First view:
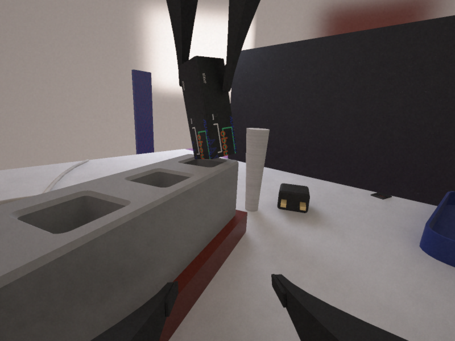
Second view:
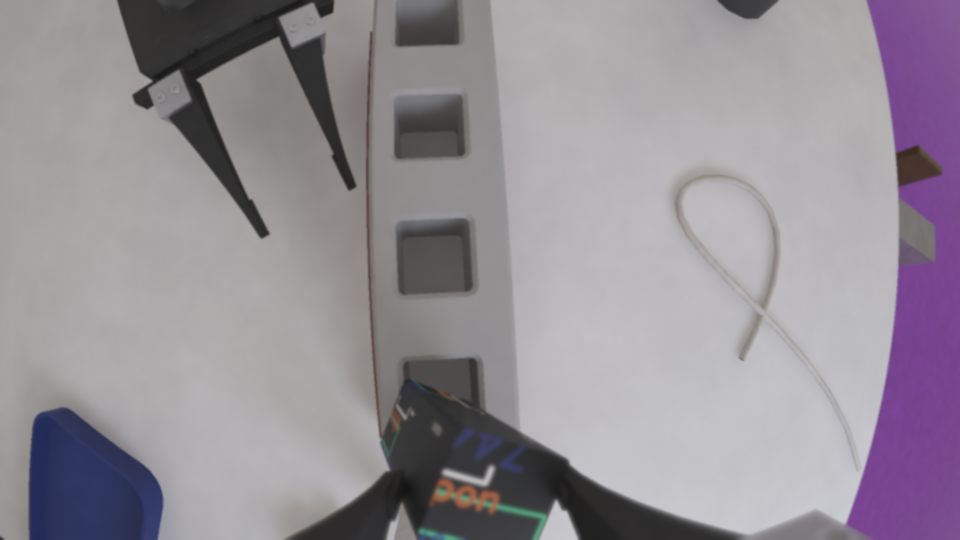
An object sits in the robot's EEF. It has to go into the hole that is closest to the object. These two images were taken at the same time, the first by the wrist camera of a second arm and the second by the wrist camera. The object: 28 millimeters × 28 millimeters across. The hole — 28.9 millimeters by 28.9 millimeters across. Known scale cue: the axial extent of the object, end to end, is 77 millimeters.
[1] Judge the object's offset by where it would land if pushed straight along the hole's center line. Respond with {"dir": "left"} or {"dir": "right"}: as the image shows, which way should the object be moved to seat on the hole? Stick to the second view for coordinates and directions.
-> {"dir": "right"}

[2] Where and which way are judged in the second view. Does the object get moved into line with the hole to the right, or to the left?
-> right

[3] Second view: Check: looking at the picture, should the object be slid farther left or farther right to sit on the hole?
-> Farther right

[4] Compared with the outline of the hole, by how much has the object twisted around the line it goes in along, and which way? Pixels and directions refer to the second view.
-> Clockwise, 26°.

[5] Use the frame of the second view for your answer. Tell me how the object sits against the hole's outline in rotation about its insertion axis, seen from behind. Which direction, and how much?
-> Clockwise, 26 degrees

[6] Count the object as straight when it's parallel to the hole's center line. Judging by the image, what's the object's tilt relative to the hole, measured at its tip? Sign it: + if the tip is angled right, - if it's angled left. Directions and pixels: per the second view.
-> -12°

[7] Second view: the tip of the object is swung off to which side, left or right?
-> left

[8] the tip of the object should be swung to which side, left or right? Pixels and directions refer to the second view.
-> right

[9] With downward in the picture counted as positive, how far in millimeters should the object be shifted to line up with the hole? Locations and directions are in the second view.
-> -10 mm

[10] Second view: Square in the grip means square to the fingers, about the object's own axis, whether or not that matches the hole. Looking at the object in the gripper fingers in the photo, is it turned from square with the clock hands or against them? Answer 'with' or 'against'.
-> with

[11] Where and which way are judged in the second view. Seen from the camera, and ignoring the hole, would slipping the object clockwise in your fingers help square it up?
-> No

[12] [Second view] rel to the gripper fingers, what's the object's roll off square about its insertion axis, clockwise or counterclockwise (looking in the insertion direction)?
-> clockwise
